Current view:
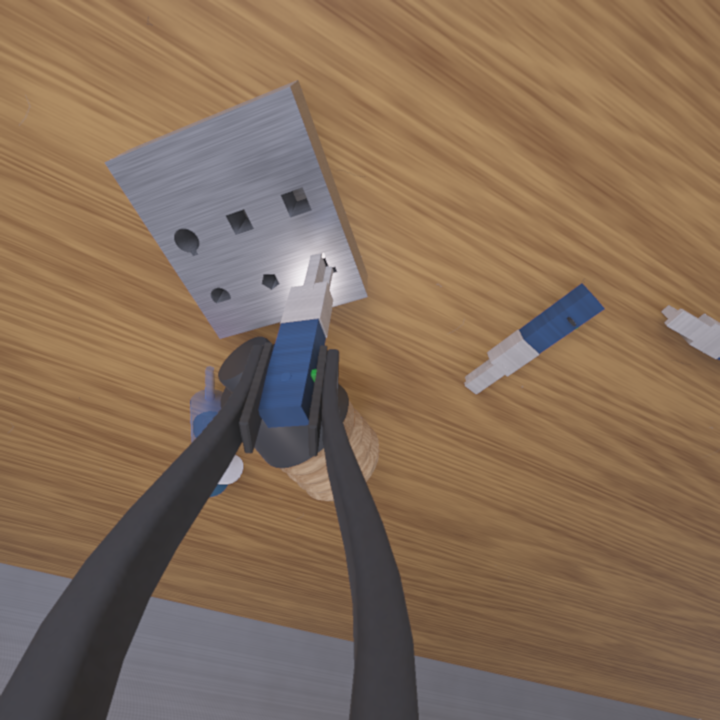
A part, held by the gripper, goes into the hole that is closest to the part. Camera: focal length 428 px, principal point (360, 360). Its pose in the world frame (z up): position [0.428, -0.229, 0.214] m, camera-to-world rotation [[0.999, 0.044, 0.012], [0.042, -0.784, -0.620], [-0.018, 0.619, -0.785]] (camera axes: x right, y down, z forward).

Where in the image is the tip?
(319, 263)
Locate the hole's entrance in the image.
(322, 265)
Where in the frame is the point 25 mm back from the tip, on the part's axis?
(309, 304)
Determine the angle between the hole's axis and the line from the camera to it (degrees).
26.4
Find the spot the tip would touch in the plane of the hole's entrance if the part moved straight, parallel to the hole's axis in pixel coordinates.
(320, 259)
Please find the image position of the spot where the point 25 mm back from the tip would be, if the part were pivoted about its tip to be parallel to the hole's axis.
(312, 295)
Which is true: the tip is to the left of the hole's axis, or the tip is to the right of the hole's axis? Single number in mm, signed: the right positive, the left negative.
-1.4
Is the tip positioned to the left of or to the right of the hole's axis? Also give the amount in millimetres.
1.4 mm left
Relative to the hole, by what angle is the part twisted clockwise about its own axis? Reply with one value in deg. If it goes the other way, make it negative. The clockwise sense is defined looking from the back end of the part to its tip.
+6.1
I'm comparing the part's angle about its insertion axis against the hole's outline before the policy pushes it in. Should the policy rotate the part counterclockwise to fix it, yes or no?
Yes.
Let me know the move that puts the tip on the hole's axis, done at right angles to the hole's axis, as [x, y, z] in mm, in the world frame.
[1.0, -2.3, 0.0]
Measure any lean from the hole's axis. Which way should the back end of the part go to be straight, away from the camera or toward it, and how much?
Toward the camera, 9.8 degrees.
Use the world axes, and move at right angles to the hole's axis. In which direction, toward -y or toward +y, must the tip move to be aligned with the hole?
-y
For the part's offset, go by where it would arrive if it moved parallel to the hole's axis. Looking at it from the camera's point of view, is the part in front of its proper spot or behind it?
front
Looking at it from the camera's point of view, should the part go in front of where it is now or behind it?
behind
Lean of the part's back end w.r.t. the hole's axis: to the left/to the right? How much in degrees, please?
0.8 deg left
